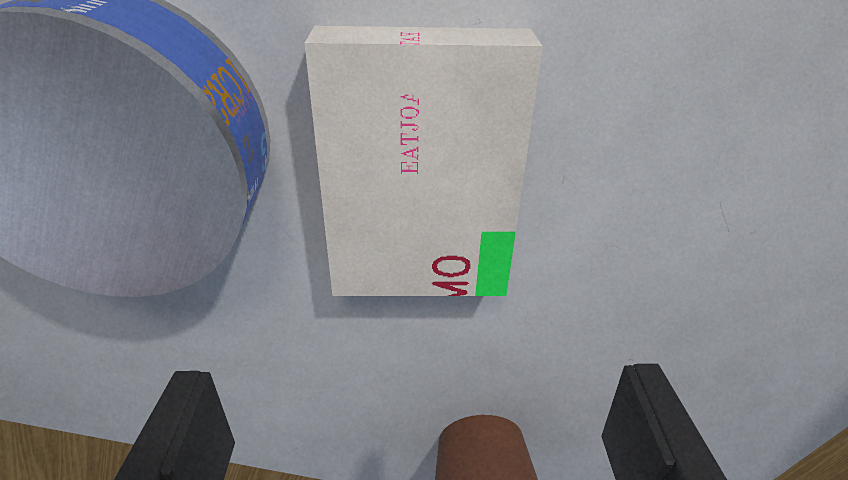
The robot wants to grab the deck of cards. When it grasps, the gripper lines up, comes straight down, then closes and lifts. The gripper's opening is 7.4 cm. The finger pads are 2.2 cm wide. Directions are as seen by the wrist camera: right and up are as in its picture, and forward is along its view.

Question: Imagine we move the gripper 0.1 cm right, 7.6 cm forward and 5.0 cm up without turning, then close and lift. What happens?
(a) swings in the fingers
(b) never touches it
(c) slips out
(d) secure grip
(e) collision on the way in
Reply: d

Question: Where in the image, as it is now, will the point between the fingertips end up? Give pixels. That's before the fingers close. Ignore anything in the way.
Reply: (425, 186)

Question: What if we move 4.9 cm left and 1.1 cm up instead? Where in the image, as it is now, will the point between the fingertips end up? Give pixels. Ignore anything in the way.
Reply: (162, 348)

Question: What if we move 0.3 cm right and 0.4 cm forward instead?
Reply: (432, 398)

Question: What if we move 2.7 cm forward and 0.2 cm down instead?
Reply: (419, 376)

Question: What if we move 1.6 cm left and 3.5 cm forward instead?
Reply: (356, 362)

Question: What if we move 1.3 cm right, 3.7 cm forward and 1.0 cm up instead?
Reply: (469, 321)

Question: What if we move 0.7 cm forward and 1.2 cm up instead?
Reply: (419, 333)

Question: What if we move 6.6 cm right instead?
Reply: (763, 404)

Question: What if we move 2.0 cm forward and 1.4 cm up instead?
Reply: (419, 318)
